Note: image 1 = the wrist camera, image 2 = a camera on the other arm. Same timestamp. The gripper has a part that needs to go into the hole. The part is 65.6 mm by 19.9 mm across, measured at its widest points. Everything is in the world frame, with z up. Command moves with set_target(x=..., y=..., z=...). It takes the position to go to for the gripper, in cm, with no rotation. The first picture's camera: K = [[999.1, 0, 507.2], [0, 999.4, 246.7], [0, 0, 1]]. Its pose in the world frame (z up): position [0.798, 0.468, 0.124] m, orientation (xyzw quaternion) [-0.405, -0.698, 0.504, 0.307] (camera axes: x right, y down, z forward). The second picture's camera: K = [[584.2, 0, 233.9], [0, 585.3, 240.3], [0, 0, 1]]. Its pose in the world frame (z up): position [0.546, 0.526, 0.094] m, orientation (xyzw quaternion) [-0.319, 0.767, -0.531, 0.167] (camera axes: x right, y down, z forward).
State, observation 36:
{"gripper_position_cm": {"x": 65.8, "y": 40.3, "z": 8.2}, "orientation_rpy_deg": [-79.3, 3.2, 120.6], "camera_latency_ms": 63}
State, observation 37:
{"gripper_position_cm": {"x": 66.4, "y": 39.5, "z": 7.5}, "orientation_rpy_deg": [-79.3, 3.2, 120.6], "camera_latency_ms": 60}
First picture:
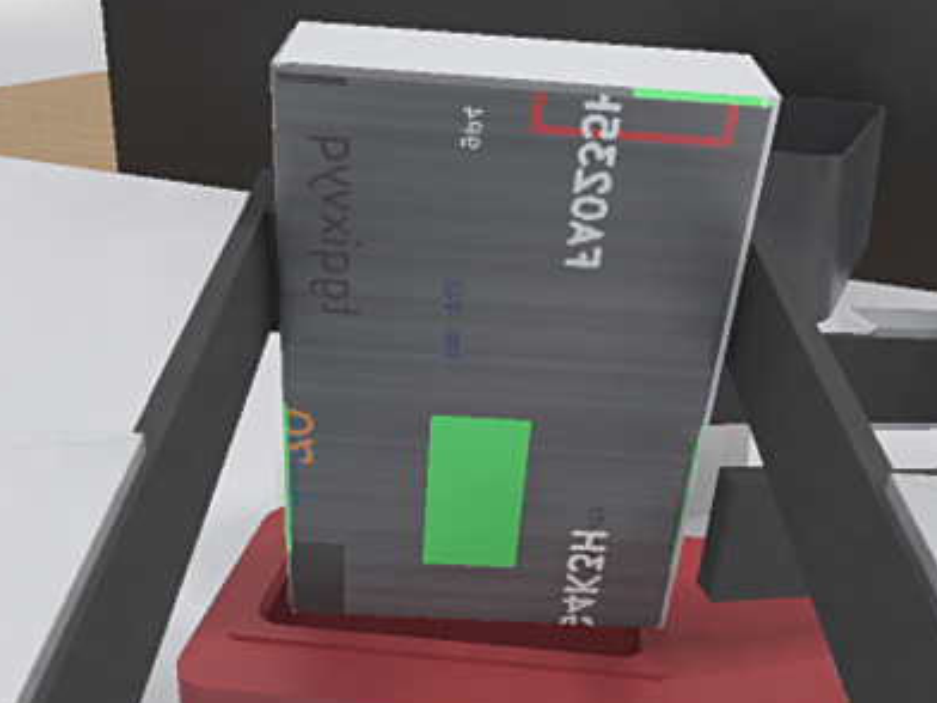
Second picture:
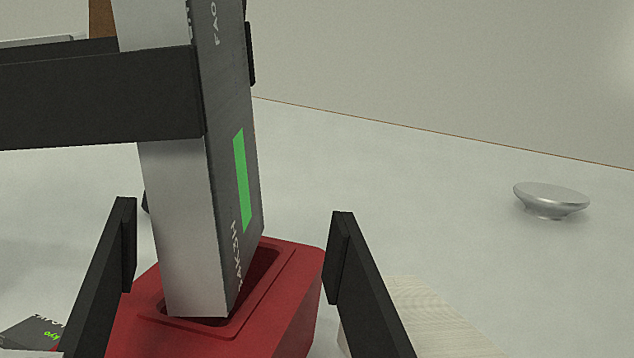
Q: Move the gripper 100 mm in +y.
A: set_target(x=66.4, y=49.5, z=7.5)
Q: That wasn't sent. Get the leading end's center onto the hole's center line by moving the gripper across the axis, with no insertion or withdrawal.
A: set_target(x=66.5, y=39.1, z=7.5)
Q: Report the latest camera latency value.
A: 60 ms
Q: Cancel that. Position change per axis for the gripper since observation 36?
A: {"x": 0.6, "y": -0.8, "z": -0.7}
